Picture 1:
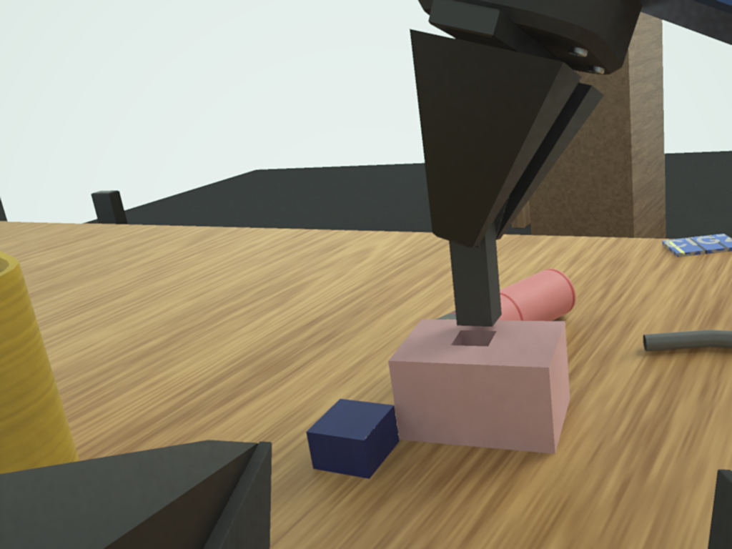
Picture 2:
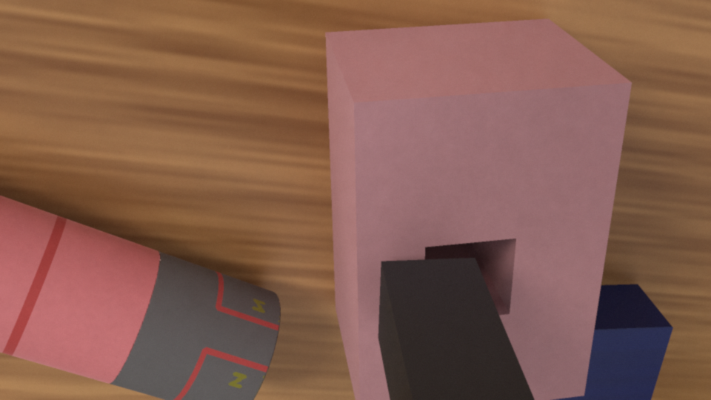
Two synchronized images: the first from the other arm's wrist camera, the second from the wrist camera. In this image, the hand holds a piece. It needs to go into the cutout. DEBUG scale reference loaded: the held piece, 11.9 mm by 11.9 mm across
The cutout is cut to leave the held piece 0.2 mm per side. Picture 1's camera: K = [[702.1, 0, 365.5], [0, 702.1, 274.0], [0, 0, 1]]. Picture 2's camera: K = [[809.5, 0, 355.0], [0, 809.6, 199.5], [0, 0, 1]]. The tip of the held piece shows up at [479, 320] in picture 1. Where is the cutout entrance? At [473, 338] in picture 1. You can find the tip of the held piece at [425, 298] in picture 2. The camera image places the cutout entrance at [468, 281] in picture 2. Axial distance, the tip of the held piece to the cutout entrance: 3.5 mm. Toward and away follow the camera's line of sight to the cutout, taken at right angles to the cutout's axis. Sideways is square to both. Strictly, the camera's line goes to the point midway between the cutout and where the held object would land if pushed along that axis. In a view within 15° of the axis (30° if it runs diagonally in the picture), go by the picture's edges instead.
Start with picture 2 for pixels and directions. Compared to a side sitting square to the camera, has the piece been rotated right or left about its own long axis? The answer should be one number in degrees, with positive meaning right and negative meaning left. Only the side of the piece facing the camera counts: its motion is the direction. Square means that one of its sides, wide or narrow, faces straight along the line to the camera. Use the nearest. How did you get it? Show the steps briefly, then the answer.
Across its tip, its midline runs from [379, 300] to [470, 296]
Square to the camera, that would run from [381, 311] to [470, 285]
So it's rolled about 17° right
Answer: 17
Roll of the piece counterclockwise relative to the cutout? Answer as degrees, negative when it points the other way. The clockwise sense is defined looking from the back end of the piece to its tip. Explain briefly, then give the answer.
Across its tip, its midline runs from [379, 300] to [470, 296]
Matched to the cutout, that would run from [379, 301] to [471, 295]
So it's rolled about 2° clockwise
Answer: -2
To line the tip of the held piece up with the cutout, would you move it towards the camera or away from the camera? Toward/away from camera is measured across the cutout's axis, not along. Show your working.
Picture 2: tip at [425, 298], cutout at [468, 281]
Picture 1: tip at [479, 320], cutout at [473, 338]
Let g be the gap along the axis, d the offset away from picture 2's camera, and s the offset to the right in picture 2
s ≈ -6.1 mm
In picture 2 it looks -0.4 mm out along the axis: 0.61 g + 0.79 d + 0.04 s = -0.4
In picture 1 it looks 5.7 mm out along the axis: 0.92 g - 0.03 d - 0.4 s = 5.7
Solving: g = 3.5 mm, d = -2.9 mm
Answer: away
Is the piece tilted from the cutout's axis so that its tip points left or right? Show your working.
Tip at [425, 298]
10 mm back along its center line: [440, 347]
If it were straight, that would be at [444, 347]
The difference has a component of 4.2 px left
At about 8.51 px/mm, that's 4.2 / 8.51 = 0.5 mm
Its back end leans asin(0.5 / 10) = 3° that way, so its tip points right
Answer: right
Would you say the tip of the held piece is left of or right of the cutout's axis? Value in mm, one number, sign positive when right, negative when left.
-6.1
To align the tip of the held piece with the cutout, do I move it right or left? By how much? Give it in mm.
6.1 mm right
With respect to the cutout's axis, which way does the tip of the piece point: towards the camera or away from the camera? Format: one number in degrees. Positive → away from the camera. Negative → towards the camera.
1
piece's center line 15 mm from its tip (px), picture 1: [475, 276]
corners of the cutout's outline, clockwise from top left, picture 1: [460, 330], [496, 330], [488, 346], [450, 345]
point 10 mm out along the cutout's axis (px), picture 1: [470, 309]
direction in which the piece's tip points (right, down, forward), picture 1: [0.12, 0.96, 0.25]
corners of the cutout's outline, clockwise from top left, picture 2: [425, 247], [516, 238], [509, 314], [423, 323]
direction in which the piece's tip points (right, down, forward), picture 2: [-0.09, -0.47, 0.88]
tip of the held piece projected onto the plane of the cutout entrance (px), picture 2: [419, 283]
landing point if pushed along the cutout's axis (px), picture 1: [480, 329]
